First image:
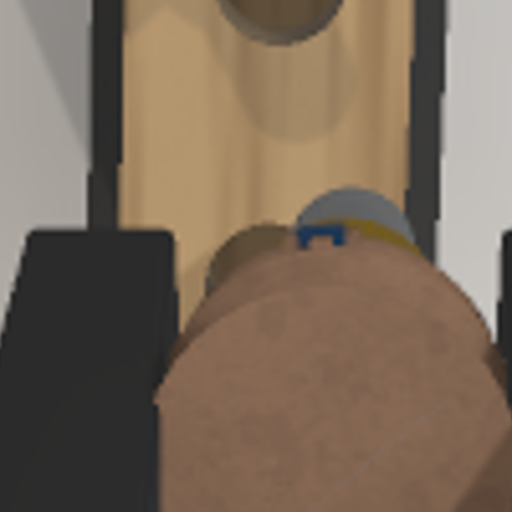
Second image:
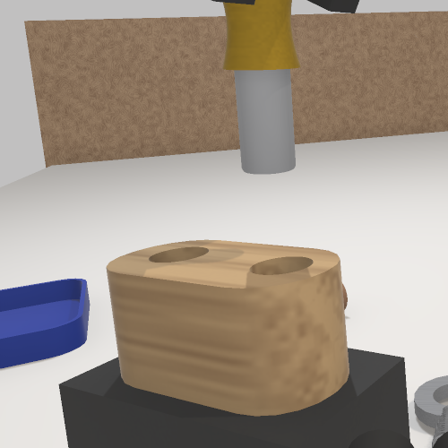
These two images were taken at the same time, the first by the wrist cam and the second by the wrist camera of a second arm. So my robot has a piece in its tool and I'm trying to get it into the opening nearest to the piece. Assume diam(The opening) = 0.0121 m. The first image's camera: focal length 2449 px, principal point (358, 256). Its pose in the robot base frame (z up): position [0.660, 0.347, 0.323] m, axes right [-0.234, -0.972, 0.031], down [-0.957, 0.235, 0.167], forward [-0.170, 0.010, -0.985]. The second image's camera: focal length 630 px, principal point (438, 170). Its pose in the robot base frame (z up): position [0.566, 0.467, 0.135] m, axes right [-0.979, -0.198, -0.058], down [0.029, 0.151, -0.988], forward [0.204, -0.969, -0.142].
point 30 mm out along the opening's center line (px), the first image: (268, 356)
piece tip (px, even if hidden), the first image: (351, 247)
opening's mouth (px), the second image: (281, 265)
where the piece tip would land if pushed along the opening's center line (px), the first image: (346, 215)
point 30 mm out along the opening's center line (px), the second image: (266, 110)
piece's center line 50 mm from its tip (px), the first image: (333, 434)
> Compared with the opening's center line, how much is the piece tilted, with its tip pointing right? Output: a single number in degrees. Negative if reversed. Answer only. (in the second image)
-2
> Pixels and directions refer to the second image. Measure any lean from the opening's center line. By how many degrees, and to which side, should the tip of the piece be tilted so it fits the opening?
2° to the right
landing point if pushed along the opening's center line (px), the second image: (277, 253)
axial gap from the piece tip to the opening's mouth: 18 mm
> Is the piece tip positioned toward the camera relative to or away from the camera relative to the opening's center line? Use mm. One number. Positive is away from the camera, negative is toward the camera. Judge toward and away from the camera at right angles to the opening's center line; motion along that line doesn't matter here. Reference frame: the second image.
10
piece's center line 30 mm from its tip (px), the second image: (258, 17)
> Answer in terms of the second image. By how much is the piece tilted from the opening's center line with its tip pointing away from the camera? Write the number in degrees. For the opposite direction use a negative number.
5
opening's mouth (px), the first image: (270, 288)
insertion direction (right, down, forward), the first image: [-0.03, -0.17, 0.99]
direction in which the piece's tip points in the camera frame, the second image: [0.01, 0.98, 0.22]
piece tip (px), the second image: (269, 168)
